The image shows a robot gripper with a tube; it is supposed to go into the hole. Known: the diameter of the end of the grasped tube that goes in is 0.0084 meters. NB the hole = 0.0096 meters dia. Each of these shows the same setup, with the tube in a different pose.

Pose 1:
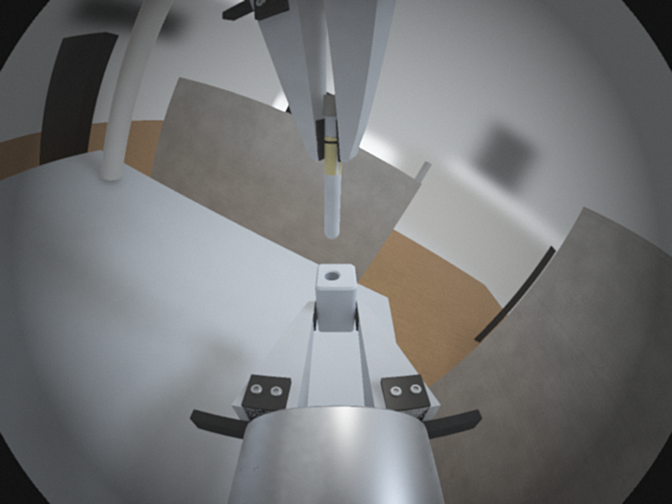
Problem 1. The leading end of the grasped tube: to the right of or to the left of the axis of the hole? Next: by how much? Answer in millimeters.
0 mm

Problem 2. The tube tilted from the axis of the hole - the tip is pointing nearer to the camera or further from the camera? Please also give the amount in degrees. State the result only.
Further, 5°
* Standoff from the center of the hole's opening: 25 mm

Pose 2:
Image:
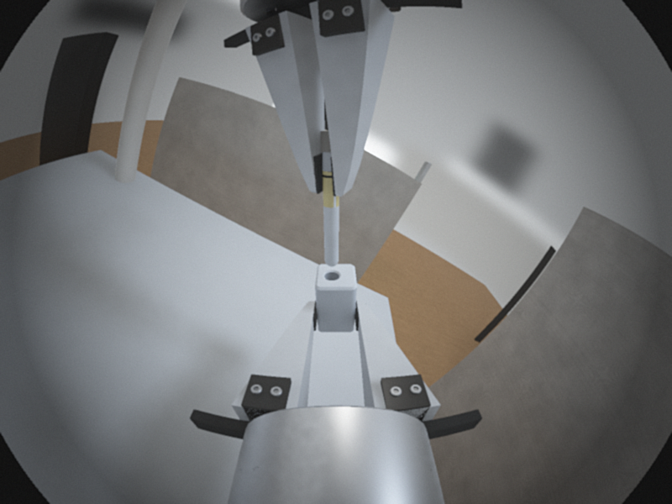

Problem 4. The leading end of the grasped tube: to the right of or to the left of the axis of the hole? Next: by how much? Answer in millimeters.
0 mm

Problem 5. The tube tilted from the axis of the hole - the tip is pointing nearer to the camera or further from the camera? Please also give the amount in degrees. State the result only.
0°
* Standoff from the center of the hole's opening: 7 mm

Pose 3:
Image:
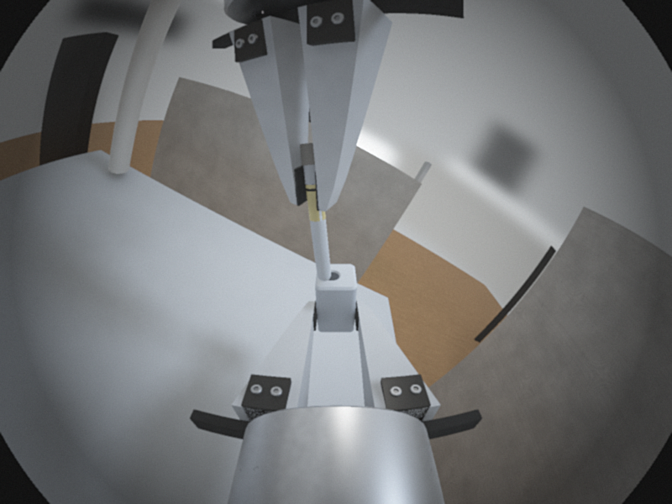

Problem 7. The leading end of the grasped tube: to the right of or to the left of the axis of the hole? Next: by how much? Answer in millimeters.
Left, 4 mm

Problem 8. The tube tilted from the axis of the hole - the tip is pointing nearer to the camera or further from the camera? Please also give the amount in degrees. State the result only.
Nearer, 3°
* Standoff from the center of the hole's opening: 2 mm

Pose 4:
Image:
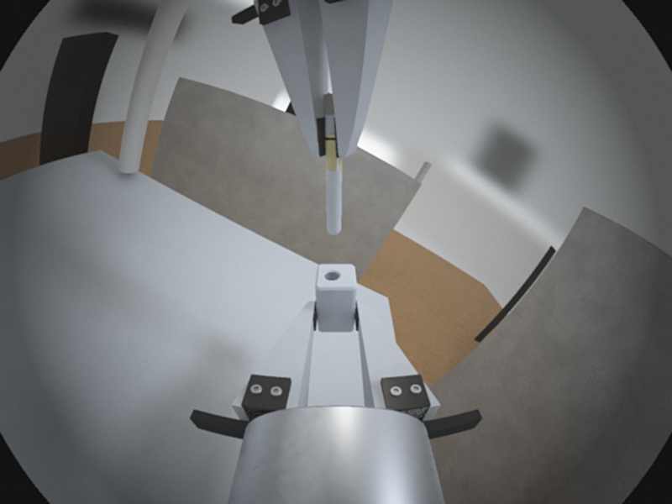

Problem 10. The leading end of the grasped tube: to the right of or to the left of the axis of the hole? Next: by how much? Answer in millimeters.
Right, 1 mm

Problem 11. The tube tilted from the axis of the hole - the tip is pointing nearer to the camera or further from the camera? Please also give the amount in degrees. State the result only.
Further, 1°
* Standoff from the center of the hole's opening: 26 mm
